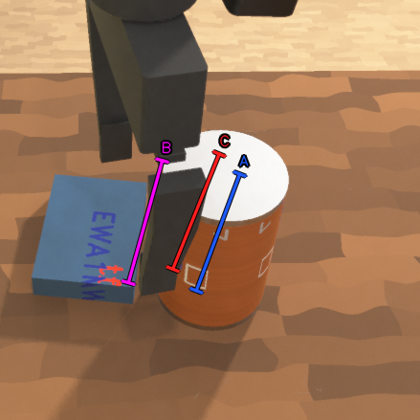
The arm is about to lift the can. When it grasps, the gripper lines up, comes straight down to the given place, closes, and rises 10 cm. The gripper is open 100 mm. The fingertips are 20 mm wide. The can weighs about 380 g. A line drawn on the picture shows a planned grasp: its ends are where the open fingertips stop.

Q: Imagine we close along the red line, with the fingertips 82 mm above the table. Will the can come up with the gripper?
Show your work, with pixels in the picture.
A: Open fingertips: [172, 269] and [219, 153]
Way in: clear.
The fingers overlap it by 28 mm from their tips.
Width at the pads: 72 mm
Once gripped, the pads press on it about 5° from head-on.
Weight: about 380 g
Center of mass: [216, 233], 13 mm horizontally from the middle of where it's gripped
The pads can hold that.
Answer: Yes
